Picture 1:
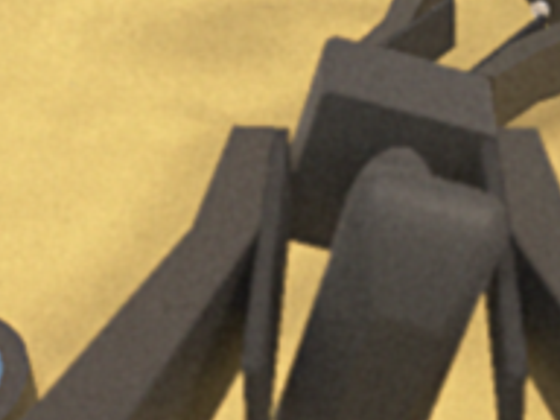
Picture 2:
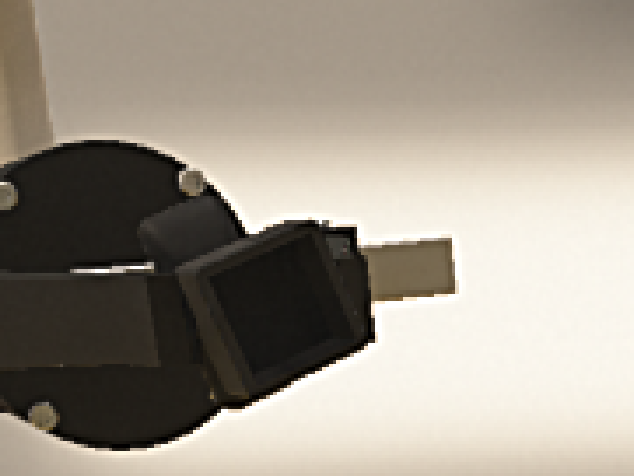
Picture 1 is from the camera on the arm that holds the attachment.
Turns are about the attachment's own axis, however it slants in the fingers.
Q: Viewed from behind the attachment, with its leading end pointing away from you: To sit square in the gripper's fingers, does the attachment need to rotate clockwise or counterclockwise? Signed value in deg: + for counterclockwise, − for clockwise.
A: 17
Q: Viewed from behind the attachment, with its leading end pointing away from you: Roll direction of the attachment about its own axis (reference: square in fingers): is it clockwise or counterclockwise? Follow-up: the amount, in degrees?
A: 17 degrees clockwise
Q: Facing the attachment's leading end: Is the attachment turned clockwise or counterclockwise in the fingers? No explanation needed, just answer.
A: Counterclockwise
